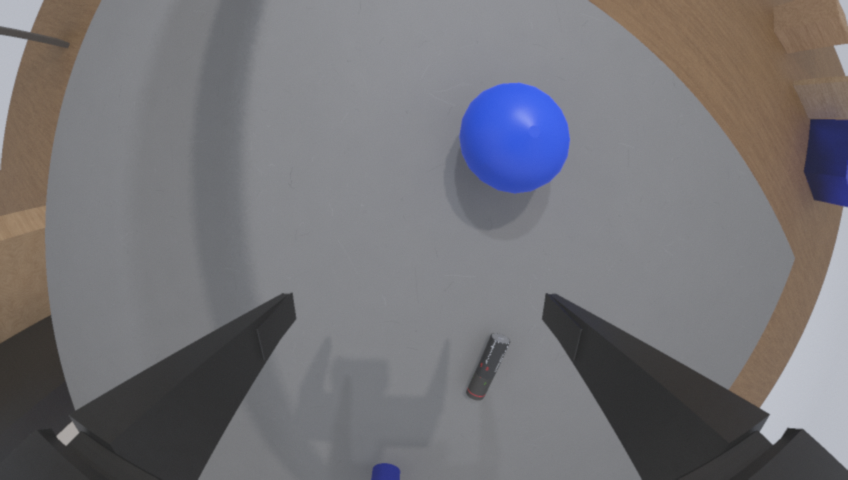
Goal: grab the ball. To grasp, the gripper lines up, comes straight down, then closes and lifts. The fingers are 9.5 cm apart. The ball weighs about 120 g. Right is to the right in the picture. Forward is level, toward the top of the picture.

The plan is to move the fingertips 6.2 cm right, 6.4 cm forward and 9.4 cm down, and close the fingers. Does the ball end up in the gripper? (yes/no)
yes

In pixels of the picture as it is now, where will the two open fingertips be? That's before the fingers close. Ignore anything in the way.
(441, 147) and (579, 155)

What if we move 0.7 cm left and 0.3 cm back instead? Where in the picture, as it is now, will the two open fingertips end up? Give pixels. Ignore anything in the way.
(279, 312) and (524, 314)

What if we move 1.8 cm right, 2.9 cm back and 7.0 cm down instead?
(371, 302) and (524, 301)

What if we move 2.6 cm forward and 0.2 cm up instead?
(284, 240) and (553, 241)

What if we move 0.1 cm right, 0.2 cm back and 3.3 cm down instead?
(322, 282) and (520, 282)

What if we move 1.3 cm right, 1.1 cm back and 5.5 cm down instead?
(355, 283) and (527, 283)

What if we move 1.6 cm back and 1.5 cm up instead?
(288, 361) and (550, 361)

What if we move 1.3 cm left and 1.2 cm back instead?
(271, 330) and (509, 334)

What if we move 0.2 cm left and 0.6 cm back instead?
(292, 319) and (536, 320)
